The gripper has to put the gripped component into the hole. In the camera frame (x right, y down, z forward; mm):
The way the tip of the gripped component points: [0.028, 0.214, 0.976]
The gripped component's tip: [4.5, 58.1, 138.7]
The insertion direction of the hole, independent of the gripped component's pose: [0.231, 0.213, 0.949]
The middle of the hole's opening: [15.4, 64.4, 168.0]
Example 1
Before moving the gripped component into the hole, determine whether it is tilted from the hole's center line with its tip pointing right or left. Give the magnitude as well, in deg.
12° left
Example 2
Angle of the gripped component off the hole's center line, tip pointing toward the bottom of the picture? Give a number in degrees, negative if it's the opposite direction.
0
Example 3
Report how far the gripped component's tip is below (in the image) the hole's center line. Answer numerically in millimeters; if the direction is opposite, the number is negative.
0
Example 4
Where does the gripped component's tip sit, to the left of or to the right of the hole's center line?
left
